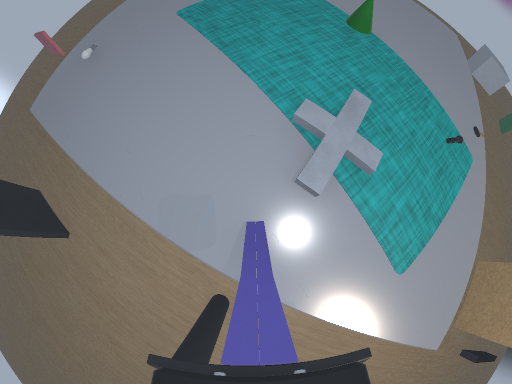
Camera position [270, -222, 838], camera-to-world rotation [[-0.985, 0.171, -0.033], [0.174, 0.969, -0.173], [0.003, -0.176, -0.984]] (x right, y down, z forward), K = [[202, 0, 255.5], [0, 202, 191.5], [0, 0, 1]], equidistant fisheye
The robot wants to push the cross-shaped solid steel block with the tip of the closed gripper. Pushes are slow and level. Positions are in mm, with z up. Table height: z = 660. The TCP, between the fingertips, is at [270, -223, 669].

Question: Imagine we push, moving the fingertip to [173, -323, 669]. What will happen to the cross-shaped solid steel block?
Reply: It slides, and turns clockwise by about 25° (seen from above).

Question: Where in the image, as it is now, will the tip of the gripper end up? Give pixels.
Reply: [330, 109]

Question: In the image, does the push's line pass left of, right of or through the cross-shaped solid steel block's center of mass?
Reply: Left of it

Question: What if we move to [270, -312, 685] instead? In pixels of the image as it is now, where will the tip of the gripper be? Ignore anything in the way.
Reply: [237, 121]

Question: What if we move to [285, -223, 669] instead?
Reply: [238, 228]

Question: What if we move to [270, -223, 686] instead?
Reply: [255, 225]
